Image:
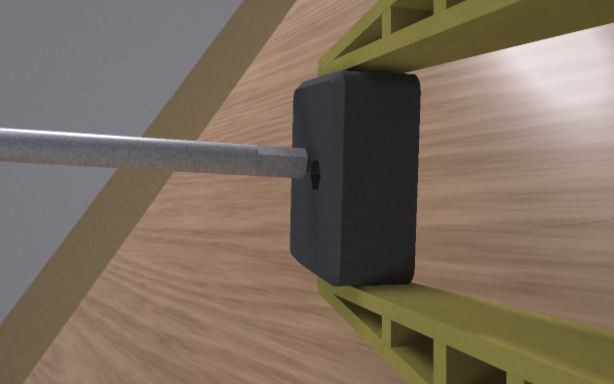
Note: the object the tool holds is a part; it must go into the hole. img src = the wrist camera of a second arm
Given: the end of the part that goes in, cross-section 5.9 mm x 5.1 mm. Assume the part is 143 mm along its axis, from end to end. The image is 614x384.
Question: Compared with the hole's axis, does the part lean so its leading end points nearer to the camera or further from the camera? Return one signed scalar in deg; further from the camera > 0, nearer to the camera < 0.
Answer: +0.1

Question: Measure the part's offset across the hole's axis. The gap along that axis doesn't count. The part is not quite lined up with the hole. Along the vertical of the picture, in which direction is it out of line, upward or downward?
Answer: Upward

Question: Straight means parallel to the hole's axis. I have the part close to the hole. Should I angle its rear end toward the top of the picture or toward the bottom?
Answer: Bottom

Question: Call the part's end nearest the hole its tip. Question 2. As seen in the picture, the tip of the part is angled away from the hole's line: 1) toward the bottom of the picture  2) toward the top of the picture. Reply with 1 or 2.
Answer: 1

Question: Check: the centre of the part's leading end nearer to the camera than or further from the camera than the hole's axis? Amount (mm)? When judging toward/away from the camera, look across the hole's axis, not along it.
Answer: further, 2.0 mm

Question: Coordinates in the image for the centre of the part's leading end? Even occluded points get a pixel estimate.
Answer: (305, 163)

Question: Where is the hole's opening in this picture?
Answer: (315, 175)

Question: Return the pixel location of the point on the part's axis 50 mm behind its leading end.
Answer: (35, 147)

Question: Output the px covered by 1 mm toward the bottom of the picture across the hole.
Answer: 5.2

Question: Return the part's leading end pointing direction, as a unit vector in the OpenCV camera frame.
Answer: [0.98, 0.05, 0.19]

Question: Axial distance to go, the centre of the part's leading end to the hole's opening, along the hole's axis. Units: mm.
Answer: 1.4 mm

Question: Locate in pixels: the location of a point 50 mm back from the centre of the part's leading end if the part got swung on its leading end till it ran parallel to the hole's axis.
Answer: (35, 160)

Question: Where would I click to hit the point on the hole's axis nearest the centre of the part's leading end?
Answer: (308, 175)

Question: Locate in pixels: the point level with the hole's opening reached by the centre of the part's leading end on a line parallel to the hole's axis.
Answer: (312, 163)

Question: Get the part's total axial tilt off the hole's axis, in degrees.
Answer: 2.7°
